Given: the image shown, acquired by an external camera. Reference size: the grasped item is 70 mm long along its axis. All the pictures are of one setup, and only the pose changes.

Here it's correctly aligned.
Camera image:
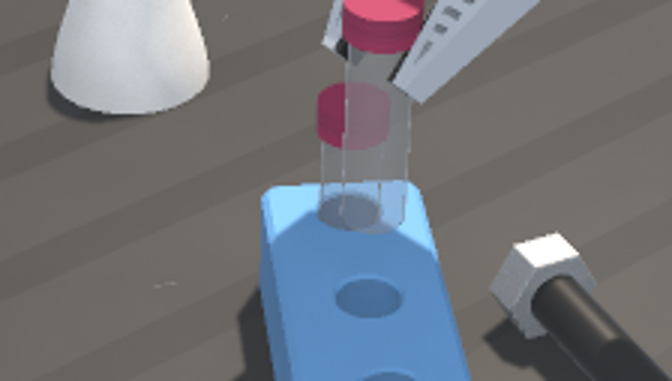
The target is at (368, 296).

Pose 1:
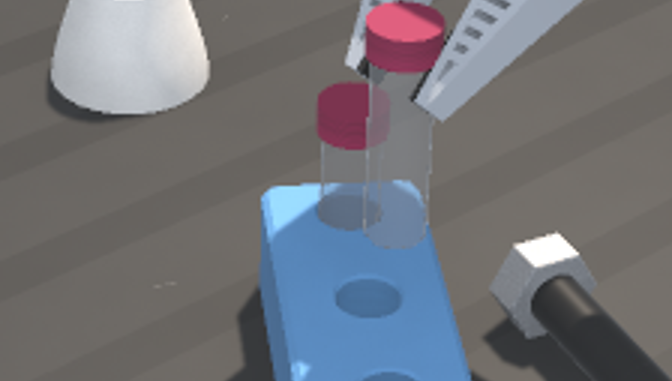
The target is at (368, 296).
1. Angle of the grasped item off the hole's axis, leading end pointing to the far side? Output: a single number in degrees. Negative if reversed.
0
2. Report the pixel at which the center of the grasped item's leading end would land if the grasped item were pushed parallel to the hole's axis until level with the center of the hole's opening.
(391, 281)

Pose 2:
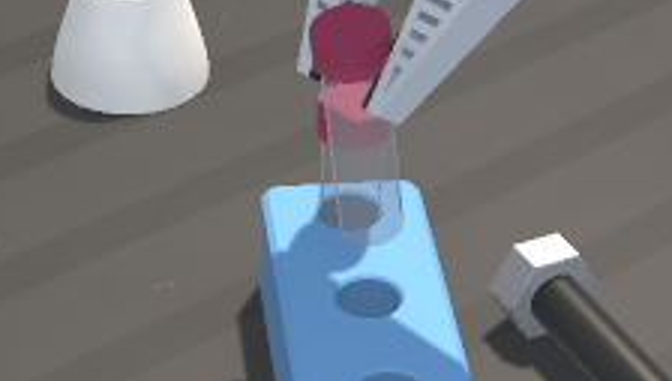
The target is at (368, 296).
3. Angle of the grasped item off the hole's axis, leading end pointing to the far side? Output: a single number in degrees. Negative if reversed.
7
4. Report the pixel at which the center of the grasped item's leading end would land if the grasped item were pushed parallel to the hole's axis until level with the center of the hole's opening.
(368, 301)

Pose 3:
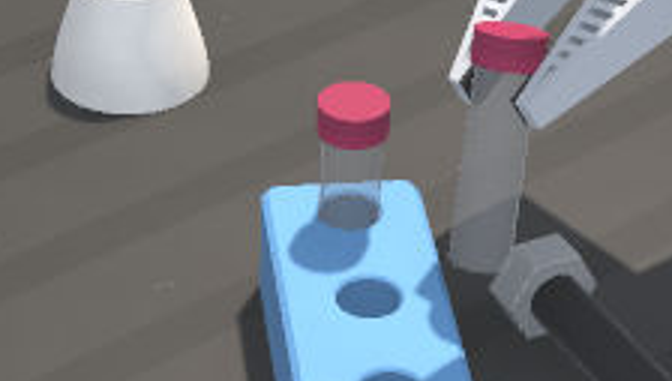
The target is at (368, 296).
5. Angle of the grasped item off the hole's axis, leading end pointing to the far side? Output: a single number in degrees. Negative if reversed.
-18
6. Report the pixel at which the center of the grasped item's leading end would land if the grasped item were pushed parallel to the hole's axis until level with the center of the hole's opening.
(477, 278)

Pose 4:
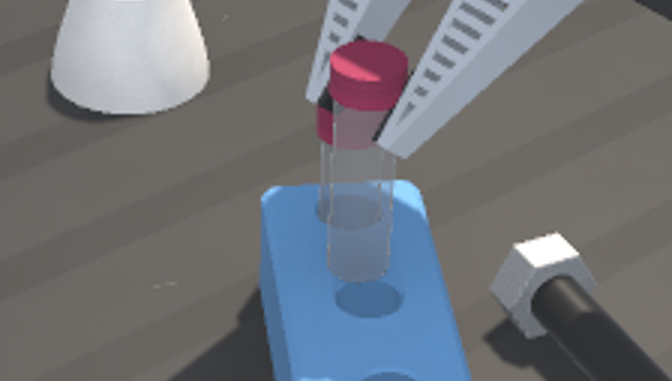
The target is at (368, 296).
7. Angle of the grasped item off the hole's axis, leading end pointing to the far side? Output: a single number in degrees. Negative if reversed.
-1
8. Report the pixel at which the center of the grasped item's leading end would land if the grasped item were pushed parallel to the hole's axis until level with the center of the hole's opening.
(357, 266)
